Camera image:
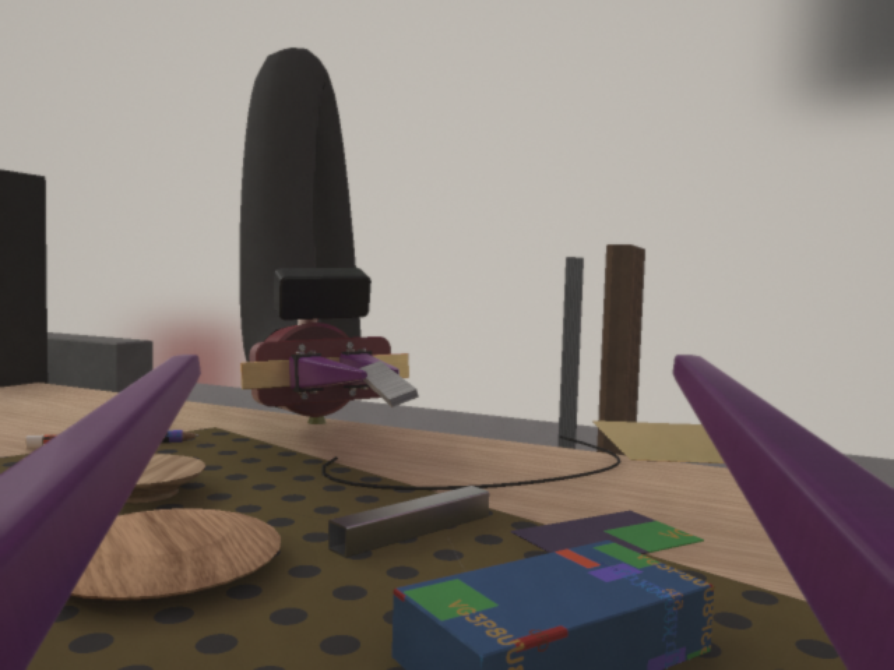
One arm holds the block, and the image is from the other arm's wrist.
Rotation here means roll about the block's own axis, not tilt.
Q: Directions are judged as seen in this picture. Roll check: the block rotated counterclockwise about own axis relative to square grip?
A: yes
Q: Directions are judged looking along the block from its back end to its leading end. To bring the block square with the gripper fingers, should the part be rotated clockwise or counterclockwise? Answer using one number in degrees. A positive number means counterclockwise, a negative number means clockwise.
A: 18
